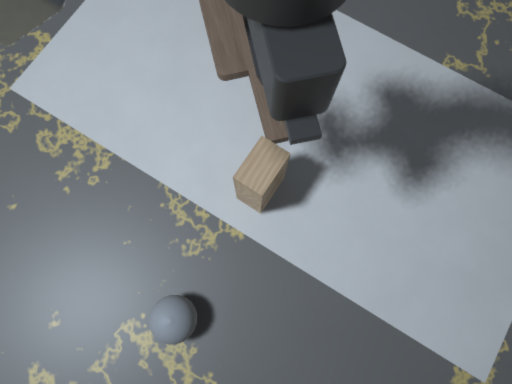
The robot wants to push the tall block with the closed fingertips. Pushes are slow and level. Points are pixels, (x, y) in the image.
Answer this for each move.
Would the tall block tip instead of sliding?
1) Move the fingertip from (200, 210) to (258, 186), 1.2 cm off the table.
No.
